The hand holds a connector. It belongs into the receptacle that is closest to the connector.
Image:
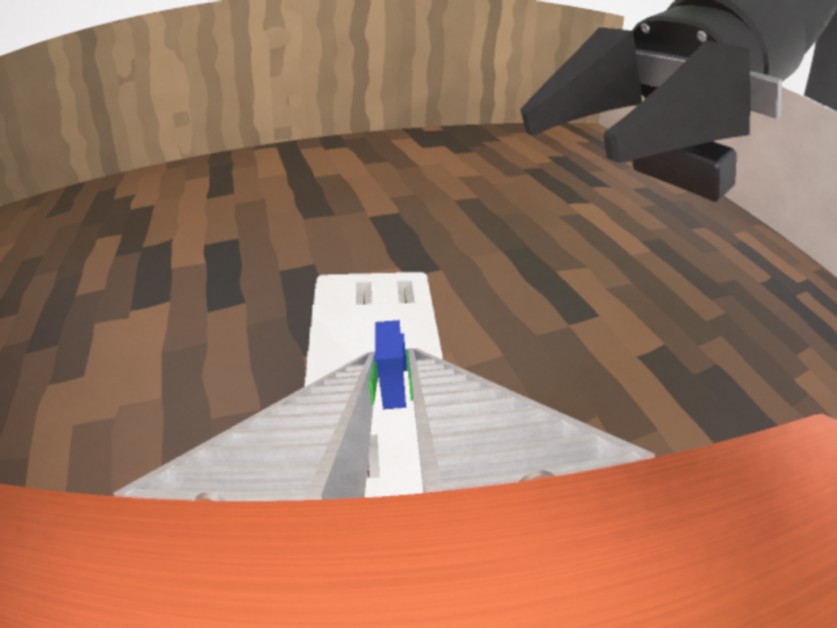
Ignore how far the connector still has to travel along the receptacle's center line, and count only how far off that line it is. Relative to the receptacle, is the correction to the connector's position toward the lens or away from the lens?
Toward the lens
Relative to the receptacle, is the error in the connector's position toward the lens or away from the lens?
Away from the lens
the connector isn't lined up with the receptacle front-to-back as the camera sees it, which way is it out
back, away from the camera
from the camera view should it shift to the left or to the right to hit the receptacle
to the left
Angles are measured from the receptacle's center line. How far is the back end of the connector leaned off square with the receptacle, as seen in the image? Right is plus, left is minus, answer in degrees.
-5°
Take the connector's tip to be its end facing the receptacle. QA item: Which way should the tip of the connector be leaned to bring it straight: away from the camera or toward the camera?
The tip should be leaned 7° away from the camera.
